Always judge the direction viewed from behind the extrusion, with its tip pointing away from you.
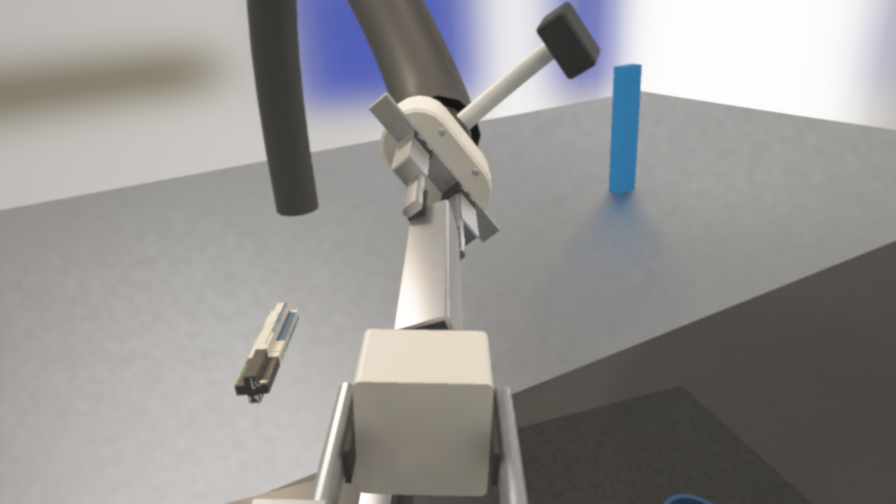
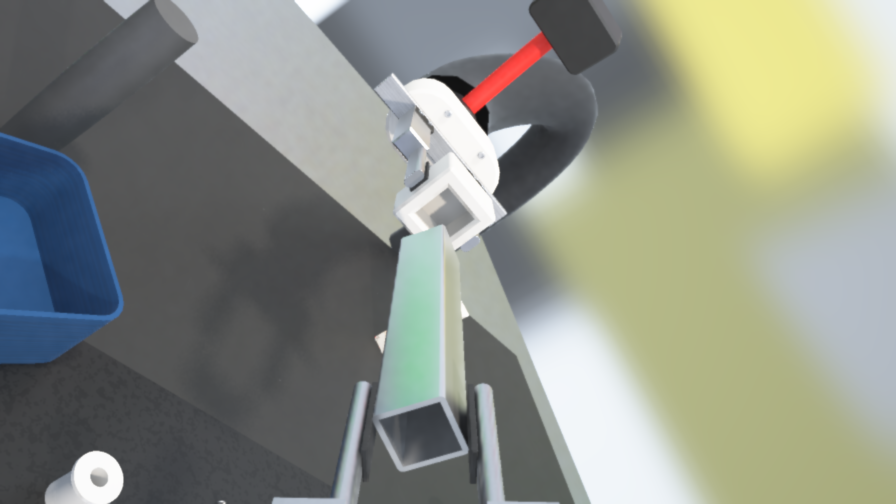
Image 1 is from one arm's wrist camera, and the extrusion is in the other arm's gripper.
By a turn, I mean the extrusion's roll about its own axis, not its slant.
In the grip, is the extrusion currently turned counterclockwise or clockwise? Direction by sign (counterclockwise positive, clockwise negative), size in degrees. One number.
22

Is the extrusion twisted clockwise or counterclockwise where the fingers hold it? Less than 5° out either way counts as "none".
counterclockwise
